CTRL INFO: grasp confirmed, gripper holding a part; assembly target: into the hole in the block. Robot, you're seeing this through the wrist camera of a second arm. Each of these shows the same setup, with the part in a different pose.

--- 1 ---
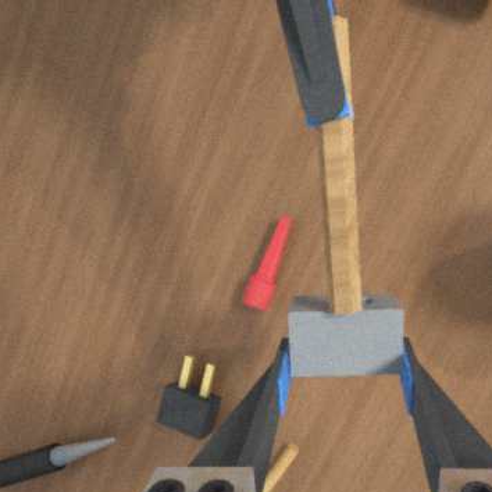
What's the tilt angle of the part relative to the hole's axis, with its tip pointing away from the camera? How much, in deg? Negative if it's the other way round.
3
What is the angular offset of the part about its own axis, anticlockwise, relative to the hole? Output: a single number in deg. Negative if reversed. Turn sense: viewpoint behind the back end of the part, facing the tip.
-11
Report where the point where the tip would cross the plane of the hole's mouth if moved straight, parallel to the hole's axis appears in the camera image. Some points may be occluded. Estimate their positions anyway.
x=345, y=311

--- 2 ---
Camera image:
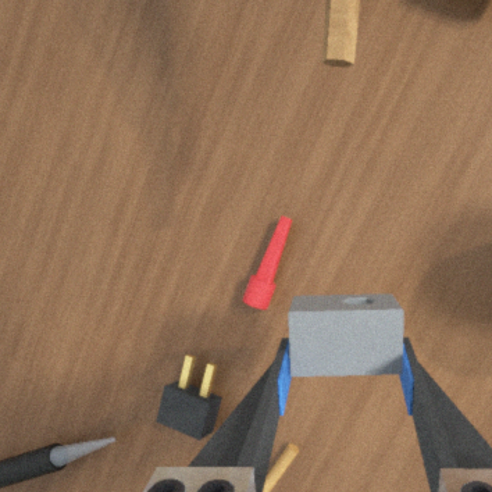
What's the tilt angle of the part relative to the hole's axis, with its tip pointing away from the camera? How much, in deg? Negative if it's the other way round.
0
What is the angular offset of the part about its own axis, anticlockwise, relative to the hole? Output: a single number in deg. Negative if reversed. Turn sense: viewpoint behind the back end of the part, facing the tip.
-12
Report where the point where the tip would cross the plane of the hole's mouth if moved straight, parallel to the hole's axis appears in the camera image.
x=341, y=300

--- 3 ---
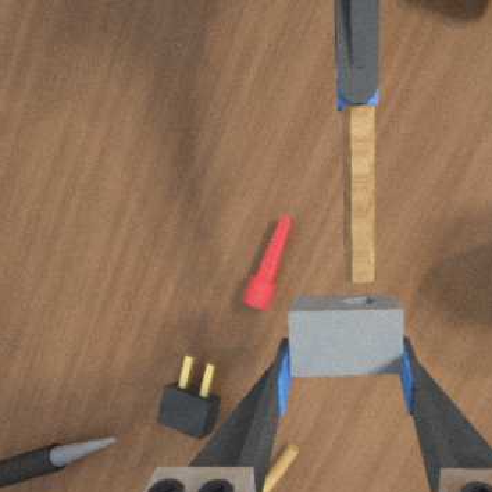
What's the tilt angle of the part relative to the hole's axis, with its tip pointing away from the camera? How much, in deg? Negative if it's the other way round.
0
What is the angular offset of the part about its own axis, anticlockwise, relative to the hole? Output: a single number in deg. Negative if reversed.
0
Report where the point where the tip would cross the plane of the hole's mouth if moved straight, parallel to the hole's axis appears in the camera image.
x=359, y=300

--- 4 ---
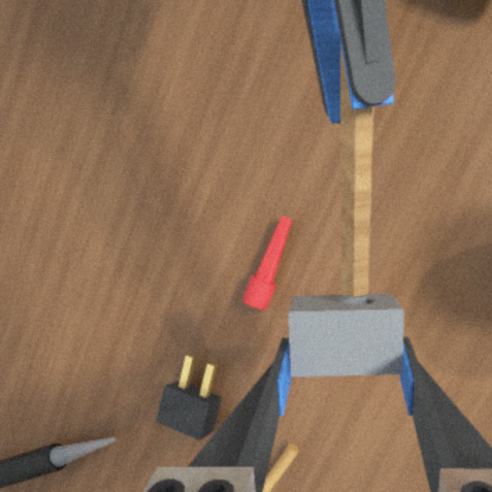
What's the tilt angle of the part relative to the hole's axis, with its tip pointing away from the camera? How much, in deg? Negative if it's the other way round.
15
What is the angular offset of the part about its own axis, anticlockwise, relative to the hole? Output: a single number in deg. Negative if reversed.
21
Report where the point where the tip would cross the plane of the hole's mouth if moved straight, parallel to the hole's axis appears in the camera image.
x=355, y=301

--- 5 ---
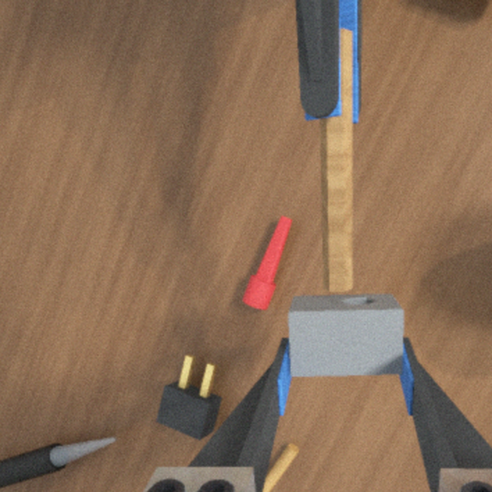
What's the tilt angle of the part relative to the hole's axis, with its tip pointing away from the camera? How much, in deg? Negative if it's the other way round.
5
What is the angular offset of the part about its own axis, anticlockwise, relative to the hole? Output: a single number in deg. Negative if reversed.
-5
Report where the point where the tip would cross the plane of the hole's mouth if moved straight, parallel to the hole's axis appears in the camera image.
x=337, y=297

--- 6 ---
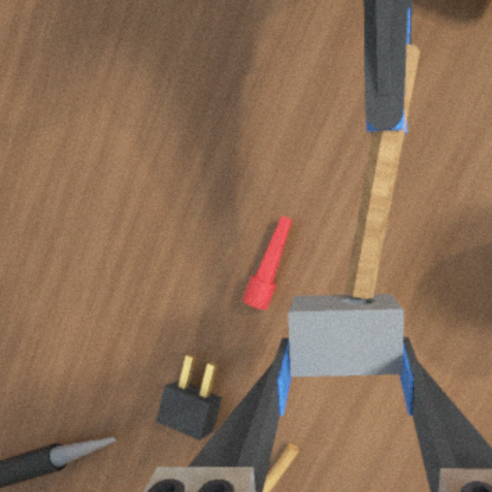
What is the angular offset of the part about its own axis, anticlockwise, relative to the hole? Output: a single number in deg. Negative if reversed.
2
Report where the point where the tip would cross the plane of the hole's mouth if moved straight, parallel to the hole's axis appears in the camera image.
x=358, y=298

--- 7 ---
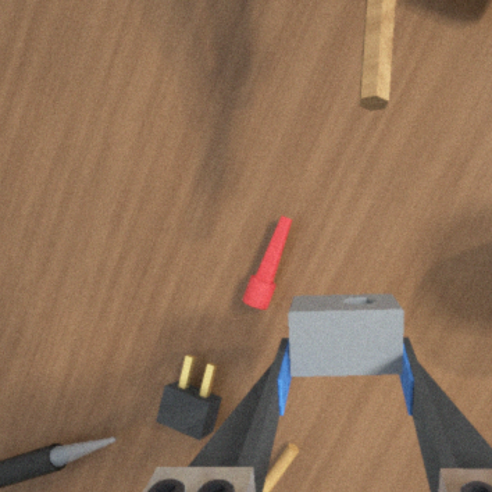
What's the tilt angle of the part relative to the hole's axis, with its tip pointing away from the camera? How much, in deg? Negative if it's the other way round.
-17
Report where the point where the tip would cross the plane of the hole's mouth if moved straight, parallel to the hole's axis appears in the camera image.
x=372, y=298

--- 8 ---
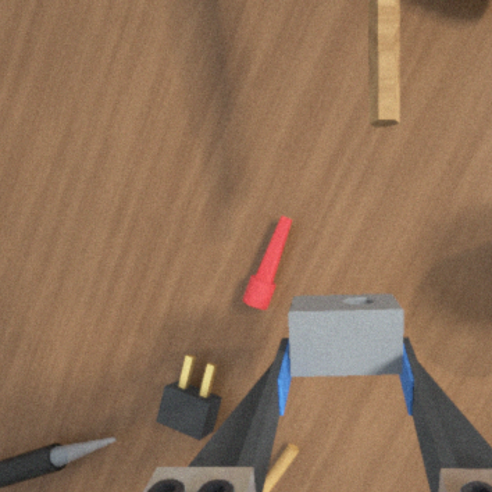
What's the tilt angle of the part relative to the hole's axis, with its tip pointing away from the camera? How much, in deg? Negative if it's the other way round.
-7
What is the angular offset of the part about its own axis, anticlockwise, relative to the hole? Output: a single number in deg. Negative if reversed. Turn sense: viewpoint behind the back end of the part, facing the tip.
3
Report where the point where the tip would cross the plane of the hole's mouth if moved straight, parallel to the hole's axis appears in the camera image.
x=382, y=294
